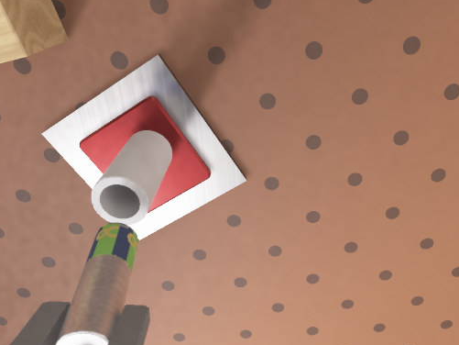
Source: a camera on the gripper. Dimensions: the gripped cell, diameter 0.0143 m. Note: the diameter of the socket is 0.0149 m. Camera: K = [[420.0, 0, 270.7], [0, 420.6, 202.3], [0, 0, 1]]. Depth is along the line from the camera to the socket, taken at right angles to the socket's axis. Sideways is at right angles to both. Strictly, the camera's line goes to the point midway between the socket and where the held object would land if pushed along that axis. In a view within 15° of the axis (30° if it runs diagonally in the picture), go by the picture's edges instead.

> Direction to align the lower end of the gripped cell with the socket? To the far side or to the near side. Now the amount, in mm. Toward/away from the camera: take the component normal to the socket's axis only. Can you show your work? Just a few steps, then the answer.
Tip at (117,238), socket at (119,202)
Gap along the axis ≈ 13.5 mm
Pushed straight in, it lands at (127,218)
Its miss has a component of 11.4 px to the far side
Scale that way ≈ 2.19 px/mm
Offset = 11.4 / 2.19 = 5.2 mm
Final answer: Near side, 5.2 mm
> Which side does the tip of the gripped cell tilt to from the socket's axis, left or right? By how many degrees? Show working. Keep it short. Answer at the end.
Tip at (117,238)
30 mm back along its center line: (100,297)
If it were straight, that would be at (87,296)
The difference has a component of 11.9 px right
At about 3.53 px/mm, that's 11.9 / 3.53 = 3.4 mm
Its tail end leans asin(3.4 / 30) = 7° that way, so its tip points left
Final answer: Left, 7°
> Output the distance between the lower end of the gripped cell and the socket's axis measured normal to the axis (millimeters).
7.6 mm
